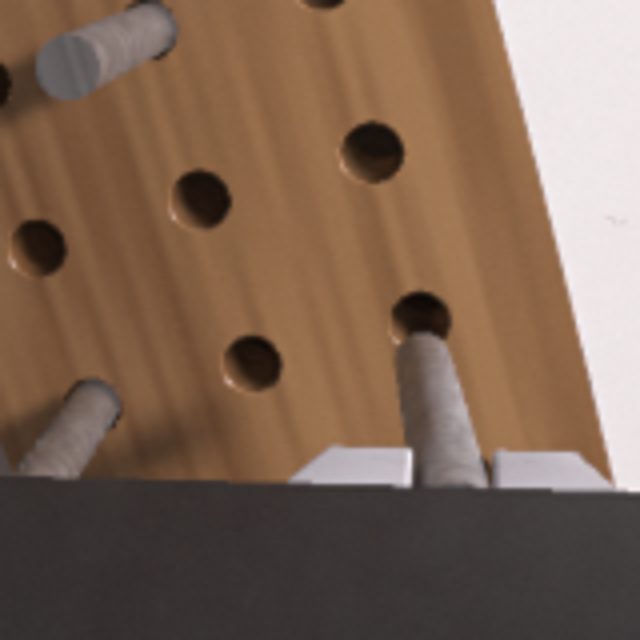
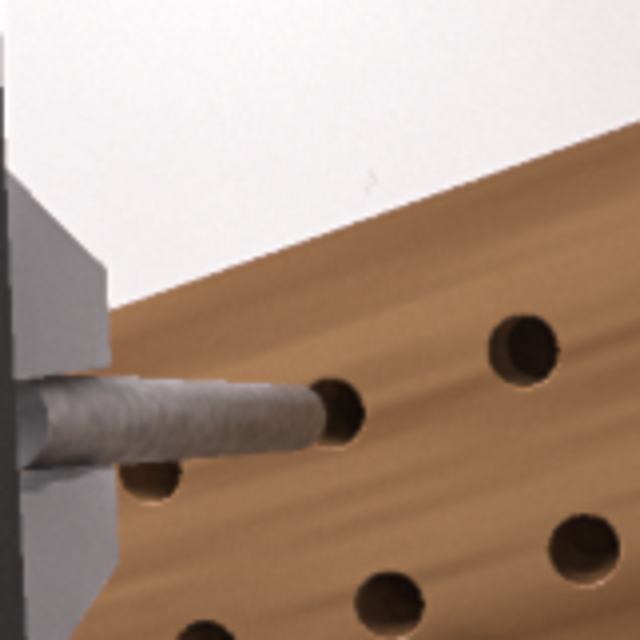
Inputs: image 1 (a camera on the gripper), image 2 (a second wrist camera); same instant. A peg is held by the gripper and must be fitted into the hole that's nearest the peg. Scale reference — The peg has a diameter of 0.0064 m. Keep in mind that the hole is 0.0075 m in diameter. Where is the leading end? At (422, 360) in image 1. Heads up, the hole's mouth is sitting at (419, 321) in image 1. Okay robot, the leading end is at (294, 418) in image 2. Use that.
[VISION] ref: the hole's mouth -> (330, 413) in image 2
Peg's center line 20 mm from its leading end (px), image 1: (432, 406)
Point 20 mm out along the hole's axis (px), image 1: (414, 373)
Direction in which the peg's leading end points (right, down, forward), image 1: [-0.04, -0.33, 0.94]
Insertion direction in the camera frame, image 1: [0.03, -0.40, 0.91]
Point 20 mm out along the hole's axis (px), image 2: (281, 430)
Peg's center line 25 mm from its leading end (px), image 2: (189, 419)
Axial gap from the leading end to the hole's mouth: 15.3 mm
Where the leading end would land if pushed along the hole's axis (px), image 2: (330, 406)
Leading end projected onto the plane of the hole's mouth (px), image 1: (425, 322)
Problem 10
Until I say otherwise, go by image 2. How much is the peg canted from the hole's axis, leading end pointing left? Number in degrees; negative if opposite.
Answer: -5
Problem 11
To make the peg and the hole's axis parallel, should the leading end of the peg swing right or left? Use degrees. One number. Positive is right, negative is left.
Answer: -5
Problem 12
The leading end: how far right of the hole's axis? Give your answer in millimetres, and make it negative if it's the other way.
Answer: 0.0
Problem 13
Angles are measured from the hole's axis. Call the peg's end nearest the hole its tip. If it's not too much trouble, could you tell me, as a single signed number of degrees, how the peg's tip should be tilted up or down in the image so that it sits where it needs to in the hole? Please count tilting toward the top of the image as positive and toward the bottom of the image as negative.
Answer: +4°
